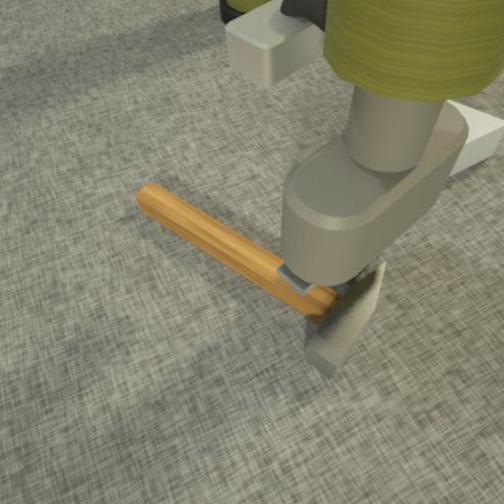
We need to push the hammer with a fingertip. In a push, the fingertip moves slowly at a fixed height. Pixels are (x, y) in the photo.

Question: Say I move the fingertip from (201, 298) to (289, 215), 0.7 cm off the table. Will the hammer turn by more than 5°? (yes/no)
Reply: yes
